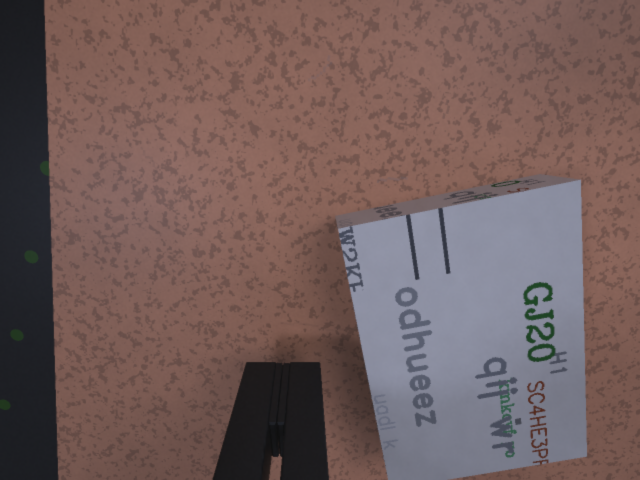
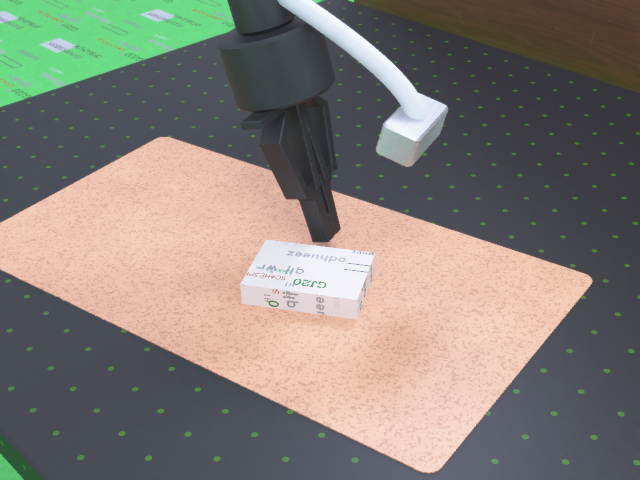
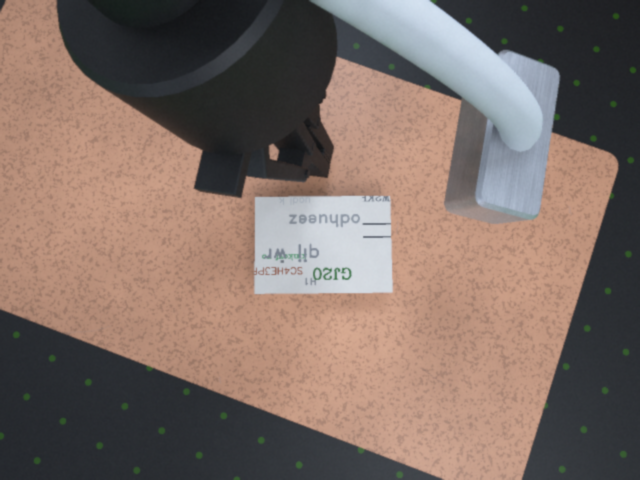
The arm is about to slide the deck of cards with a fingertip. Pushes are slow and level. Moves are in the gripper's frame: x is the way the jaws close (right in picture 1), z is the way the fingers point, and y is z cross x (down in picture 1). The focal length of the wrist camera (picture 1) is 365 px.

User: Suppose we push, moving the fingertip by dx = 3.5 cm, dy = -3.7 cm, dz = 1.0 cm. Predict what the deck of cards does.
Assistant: It slides, and turns clockwise by about 30° (seen from above).

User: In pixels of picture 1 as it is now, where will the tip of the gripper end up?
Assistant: (410, 257)
